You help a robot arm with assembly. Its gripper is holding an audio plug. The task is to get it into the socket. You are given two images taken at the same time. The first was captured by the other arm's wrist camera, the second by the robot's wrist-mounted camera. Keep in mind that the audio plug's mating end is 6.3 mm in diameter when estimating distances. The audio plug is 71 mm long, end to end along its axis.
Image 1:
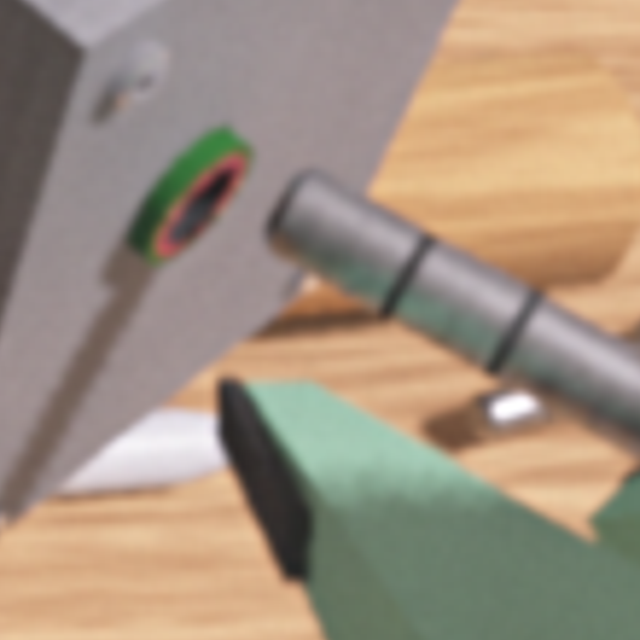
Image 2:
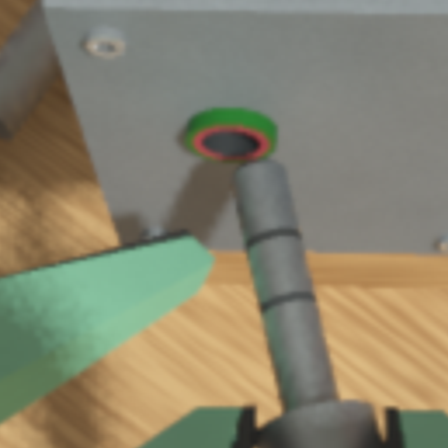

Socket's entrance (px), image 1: [201, 205]
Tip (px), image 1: [280, 202]
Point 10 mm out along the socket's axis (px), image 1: [315, 302]
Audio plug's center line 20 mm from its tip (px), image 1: [555, 358]
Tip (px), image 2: [255, 167]
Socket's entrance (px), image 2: [231, 143]
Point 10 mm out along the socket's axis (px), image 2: [227, 225]
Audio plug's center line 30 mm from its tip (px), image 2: [314, 421]
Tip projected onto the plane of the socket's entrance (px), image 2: [257, 136]
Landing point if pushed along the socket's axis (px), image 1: [237, 167]
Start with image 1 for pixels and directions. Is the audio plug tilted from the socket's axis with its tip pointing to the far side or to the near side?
Near side
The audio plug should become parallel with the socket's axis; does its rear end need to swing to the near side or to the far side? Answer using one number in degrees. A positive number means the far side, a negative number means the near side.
-9
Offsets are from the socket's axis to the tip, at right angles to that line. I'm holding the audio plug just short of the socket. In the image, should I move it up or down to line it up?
down
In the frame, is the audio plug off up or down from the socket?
up
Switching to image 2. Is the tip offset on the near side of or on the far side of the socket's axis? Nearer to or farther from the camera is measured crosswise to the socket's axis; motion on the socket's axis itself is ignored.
Near side
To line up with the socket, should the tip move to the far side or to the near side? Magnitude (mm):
Far side, 2.0 mm
